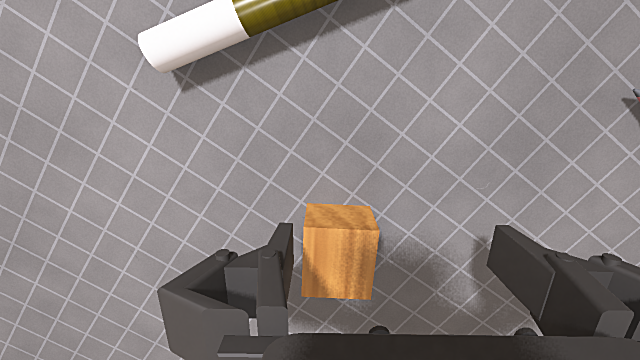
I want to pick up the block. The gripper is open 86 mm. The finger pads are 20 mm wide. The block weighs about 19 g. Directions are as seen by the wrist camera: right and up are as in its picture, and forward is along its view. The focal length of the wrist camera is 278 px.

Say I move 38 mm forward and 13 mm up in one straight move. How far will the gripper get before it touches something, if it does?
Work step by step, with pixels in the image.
Path of the gripper's tip: (391, 244) to (375, 207)
Height above the table: 27 mm to -13 mm
After 28 mm, a finger hits the table at (457, 234).
Answer: About 28 mm
